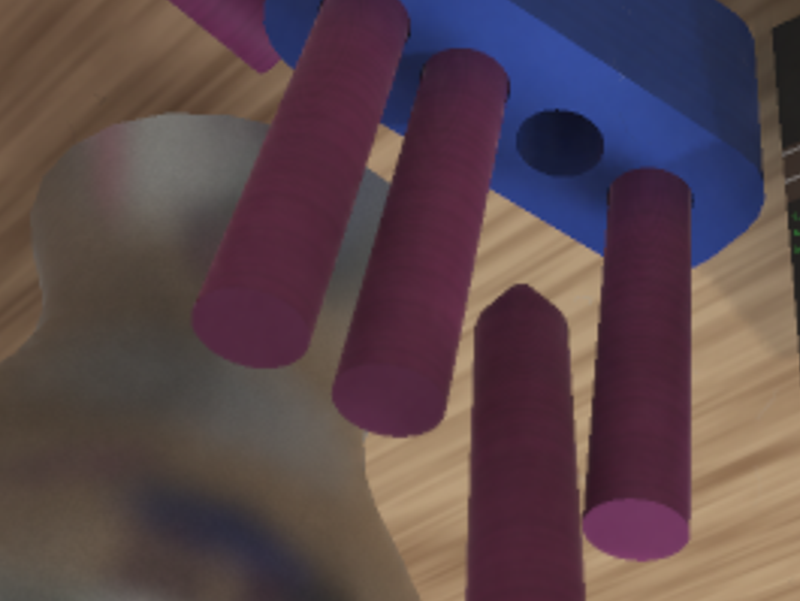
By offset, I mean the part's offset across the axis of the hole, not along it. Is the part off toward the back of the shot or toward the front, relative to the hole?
Toward the back
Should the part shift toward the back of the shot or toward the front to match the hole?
Toward the front
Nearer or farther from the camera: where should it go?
nearer
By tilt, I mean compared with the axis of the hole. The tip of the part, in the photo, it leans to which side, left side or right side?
left
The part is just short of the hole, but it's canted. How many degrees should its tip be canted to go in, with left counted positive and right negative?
-6°
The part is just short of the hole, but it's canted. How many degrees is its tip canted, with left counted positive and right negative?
+6°
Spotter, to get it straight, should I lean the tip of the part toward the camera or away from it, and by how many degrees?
Toward the camera, 8°
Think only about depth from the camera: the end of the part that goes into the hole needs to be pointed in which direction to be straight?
Toward the camera
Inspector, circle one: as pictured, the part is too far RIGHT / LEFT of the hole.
Left
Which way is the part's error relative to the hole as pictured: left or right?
Left
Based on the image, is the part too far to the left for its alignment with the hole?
Yes
